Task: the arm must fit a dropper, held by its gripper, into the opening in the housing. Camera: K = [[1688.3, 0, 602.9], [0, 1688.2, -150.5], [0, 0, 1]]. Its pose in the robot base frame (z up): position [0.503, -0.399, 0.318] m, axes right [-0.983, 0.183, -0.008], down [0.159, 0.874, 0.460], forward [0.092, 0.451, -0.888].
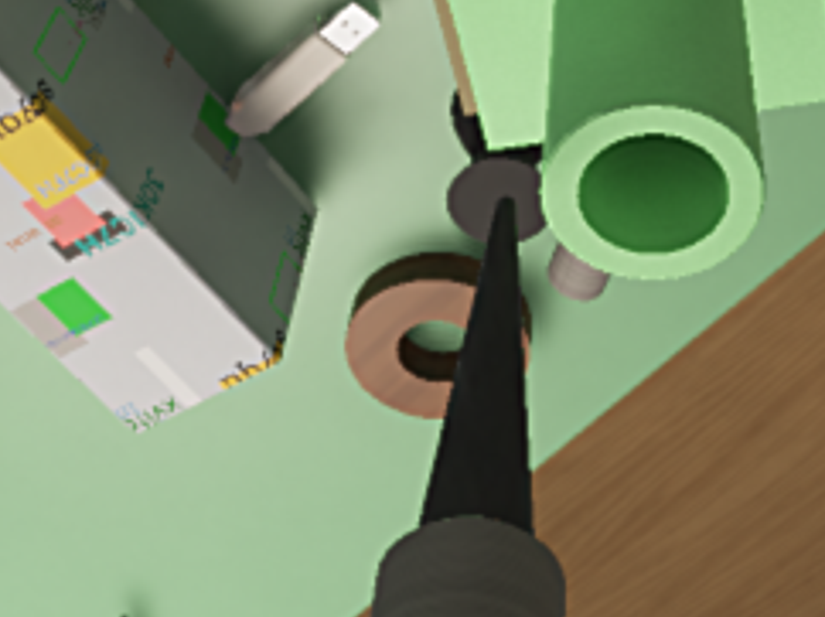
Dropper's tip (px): (506, 204)
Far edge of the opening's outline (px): (649, 254)
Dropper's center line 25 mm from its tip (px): (490, 375)
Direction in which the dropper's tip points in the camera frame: [0.01, -0.46, 0.89]
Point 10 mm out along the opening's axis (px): (655, 258)
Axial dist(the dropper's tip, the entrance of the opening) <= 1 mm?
Yes
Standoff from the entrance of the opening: 0.1 mm
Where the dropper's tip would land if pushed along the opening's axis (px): (506, 203)
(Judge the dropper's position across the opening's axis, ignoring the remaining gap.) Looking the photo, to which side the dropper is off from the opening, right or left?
Left
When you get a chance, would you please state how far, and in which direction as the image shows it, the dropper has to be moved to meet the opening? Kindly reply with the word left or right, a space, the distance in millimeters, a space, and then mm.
right 15.8 mm
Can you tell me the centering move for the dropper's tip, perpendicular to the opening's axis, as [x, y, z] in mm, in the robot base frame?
[-15.8, 1.7, 0.0]
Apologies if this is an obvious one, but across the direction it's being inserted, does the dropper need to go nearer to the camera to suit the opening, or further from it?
nearer
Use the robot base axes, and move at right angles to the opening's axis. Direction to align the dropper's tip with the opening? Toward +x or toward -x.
-x
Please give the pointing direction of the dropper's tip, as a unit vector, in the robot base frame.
[0.00, 0.00, -1.00]
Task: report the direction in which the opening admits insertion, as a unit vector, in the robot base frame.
[0.00, 0.00, -1.00]
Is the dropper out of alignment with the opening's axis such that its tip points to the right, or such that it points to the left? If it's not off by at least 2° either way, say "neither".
neither
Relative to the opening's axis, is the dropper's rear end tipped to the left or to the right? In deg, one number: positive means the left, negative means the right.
0
